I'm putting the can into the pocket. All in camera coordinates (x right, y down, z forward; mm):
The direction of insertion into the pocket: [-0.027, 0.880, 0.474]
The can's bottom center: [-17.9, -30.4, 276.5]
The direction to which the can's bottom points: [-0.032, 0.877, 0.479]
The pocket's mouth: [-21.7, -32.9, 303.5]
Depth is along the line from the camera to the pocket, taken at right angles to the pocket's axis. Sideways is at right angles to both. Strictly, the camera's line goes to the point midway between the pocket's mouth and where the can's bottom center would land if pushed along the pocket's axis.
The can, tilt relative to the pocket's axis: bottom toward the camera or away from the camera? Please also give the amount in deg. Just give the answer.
0 degrees
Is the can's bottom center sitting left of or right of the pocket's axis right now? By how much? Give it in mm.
right, 2 mm
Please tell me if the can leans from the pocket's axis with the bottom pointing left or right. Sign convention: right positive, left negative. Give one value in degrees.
0
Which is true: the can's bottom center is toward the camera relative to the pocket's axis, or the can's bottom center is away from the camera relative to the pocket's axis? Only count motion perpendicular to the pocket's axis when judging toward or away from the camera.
toward
